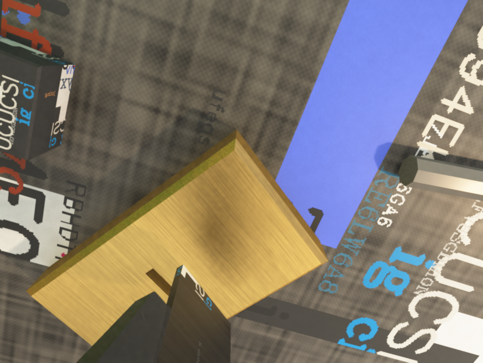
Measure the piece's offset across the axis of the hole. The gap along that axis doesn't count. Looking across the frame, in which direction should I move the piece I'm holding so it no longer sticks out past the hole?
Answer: To the left.

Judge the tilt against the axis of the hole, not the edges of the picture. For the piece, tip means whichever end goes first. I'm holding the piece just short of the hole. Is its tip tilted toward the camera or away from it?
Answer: Away from the camera.

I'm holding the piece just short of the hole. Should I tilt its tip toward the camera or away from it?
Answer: Toward the camera.

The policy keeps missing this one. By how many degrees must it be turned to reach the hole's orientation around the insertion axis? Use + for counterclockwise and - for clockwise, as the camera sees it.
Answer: 5°

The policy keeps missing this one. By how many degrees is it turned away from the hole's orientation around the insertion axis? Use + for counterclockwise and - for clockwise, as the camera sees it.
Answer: -5°

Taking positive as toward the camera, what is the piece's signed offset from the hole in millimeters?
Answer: +10.5 mm
